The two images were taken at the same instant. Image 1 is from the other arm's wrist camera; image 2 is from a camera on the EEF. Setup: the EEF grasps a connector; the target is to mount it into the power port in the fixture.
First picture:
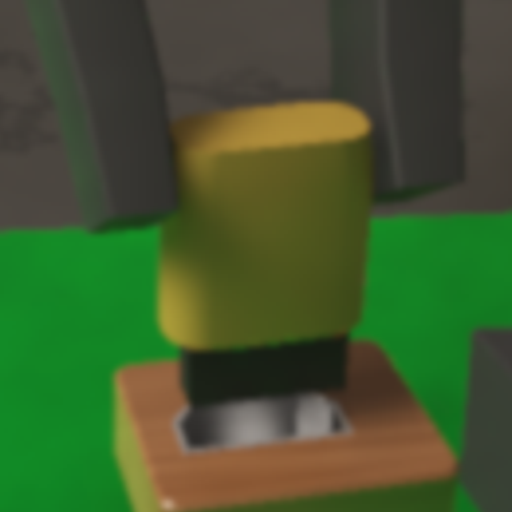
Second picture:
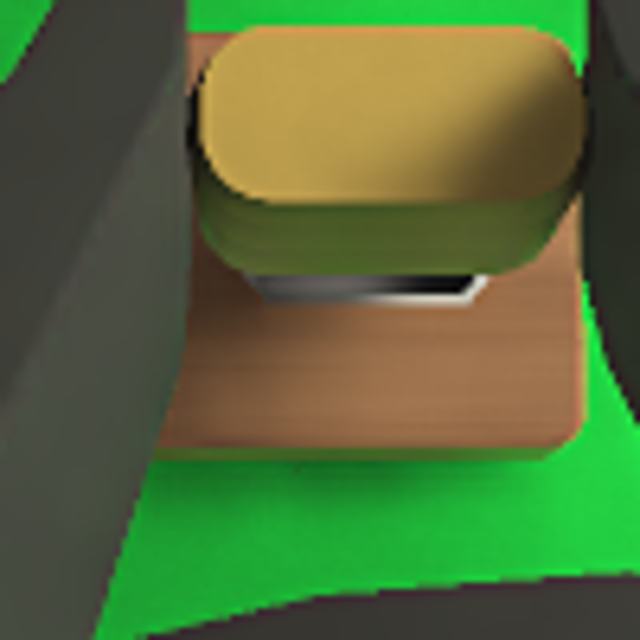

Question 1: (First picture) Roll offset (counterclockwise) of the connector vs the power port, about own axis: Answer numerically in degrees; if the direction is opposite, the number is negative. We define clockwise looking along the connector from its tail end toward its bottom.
0
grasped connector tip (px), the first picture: (257, 379)
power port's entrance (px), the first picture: (257, 418)
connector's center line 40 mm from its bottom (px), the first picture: (268, 129)
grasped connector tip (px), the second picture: (372, 214)
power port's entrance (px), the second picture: (367, 230)
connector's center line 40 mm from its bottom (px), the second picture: (392, 113)
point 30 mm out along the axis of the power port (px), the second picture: (379, 162)
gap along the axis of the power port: 7.0 mm
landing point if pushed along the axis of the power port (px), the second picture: (370, 228)
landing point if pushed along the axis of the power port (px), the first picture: (255, 419)
